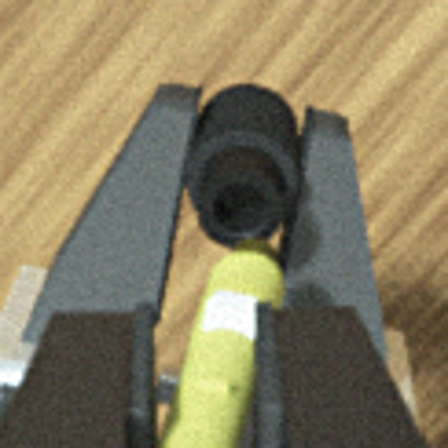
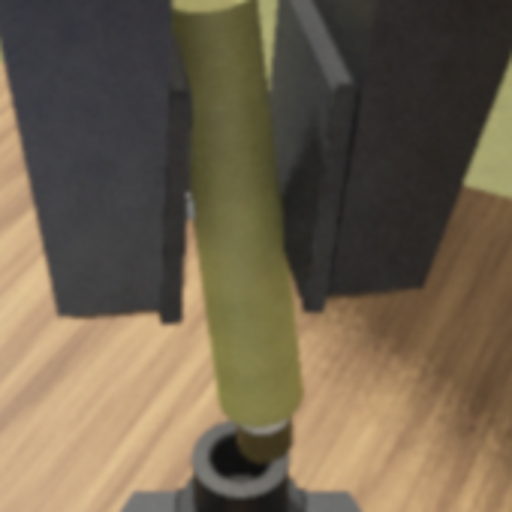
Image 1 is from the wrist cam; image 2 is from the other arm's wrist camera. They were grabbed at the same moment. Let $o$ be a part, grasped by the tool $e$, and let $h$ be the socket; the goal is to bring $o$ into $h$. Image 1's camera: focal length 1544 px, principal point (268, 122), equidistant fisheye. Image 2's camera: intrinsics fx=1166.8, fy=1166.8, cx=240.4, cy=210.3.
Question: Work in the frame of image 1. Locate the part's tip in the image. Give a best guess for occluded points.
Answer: (255, 259)

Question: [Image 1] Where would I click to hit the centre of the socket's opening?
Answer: (239, 210)

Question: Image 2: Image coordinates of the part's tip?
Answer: (266, 441)

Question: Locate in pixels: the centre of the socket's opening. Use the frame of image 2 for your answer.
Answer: (240, 456)

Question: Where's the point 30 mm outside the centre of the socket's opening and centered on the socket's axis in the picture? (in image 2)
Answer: (240, 198)

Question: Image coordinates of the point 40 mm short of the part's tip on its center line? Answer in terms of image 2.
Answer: (216, 50)

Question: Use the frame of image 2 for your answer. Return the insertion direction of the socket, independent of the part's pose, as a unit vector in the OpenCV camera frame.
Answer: [0.00, 0.78, 0.62]

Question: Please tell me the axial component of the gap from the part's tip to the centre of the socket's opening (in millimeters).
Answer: 5.2 mm

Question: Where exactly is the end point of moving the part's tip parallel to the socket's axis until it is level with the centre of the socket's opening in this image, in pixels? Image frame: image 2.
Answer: (265, 480)

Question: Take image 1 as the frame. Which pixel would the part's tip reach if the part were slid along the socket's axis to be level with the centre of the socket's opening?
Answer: (256, 238)

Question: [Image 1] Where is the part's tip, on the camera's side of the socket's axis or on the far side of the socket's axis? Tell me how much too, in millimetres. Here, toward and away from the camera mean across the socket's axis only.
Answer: far side, 2.9 mm

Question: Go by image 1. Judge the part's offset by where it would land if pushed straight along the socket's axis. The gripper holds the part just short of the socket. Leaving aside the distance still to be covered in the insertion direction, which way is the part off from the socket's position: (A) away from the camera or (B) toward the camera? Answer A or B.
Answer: A

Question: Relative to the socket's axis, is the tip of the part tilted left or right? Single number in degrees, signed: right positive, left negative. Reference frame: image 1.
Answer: 6

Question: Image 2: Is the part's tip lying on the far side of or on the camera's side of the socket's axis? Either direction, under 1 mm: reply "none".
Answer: camera's side

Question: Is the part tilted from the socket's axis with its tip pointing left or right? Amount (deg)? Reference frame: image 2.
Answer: right, 6 degrees

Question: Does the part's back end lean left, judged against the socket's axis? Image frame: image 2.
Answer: yes
